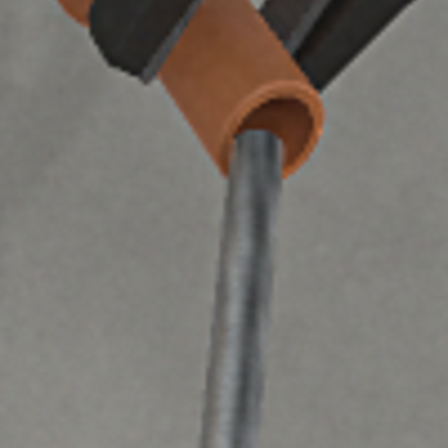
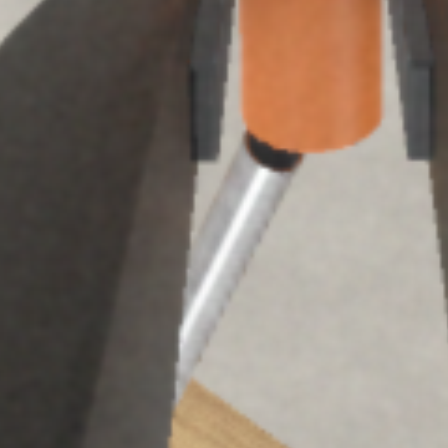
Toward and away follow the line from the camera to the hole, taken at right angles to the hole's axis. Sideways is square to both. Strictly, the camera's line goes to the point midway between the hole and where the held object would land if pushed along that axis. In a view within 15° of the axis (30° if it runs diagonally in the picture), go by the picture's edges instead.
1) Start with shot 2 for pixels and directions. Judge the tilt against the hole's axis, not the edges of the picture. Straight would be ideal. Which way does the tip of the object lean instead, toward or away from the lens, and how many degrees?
Toward the lens, 20°
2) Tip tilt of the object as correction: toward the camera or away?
As correction, the tip should be tilted 20° away from the camera.
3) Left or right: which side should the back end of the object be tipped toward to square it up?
Right
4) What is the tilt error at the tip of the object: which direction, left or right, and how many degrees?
Right, 19°
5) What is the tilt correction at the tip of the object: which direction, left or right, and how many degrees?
Left, 19°
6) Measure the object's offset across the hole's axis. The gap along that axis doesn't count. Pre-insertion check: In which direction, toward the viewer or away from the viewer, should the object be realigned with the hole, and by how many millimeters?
Toward the viewer, 0.7 mm
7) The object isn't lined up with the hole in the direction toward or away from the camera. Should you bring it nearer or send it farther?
Nearer
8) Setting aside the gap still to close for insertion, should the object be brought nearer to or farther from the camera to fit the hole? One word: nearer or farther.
nearer
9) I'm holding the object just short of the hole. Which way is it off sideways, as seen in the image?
Left.
